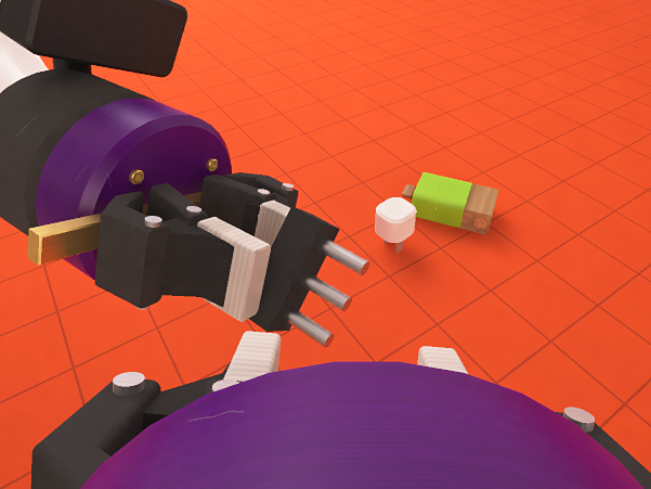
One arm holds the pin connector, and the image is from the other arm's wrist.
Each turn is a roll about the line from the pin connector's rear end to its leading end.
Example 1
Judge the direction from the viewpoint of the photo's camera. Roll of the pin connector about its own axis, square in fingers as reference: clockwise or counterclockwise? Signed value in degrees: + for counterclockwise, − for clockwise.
-22
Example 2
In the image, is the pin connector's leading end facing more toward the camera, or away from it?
Toward
